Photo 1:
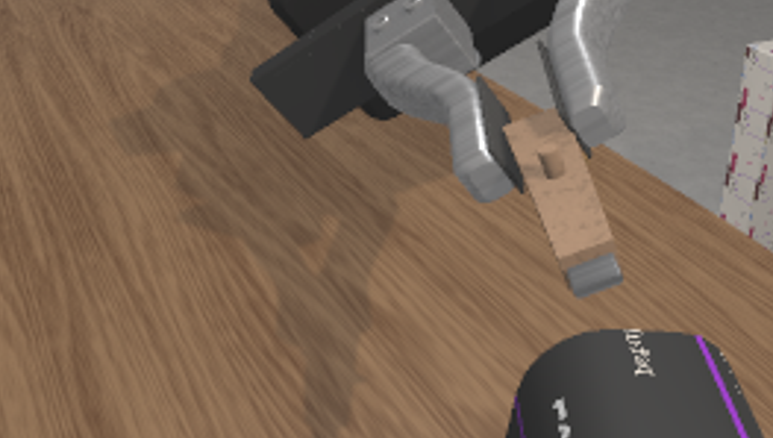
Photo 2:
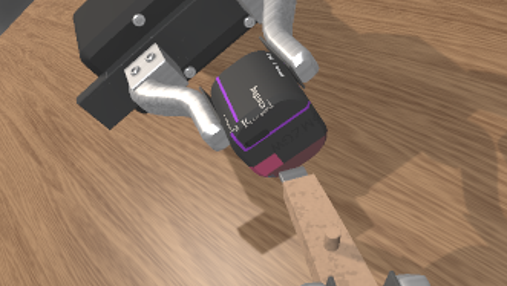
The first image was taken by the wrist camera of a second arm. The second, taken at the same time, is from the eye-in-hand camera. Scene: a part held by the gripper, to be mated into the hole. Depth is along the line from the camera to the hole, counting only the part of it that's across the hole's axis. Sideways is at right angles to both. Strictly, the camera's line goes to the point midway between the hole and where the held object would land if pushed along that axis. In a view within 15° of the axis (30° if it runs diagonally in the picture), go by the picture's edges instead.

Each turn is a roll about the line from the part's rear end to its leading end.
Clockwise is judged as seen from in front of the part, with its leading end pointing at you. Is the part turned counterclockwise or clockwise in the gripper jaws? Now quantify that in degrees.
Clockwise, 12°
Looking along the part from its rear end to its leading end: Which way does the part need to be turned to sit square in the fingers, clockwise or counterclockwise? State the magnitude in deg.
Clockwise, 12°
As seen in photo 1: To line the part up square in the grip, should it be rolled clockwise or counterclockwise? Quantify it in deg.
Counterclockwise, 12°
